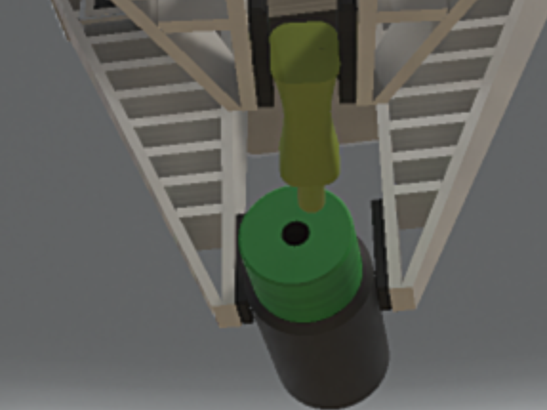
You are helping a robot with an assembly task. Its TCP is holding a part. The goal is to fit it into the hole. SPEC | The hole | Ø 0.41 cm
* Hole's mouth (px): (295, 233)
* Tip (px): (311, 201)
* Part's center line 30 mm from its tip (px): (304, 60)
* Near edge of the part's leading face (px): (314, 213)
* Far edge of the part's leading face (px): (308, 190)
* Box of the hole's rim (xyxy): [281, 220, 310, 246]
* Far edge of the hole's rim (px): (292, 221)
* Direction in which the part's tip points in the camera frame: [0.01, 0.39, 0.92]
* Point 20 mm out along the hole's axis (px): (271, 153)
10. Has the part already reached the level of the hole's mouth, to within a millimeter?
No
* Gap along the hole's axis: 7.7 mm
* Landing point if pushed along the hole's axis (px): (319, 230)
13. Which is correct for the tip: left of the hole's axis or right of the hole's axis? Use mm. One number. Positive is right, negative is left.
3.2
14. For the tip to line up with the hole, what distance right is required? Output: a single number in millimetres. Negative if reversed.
-3.2
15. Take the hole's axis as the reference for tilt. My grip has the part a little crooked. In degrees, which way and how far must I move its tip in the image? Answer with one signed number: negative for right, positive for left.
-6°
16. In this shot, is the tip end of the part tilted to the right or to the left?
It's tilted to the left.
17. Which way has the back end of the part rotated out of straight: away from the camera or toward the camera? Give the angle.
Toward the camera, 2°
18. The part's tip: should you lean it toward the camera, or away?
toward
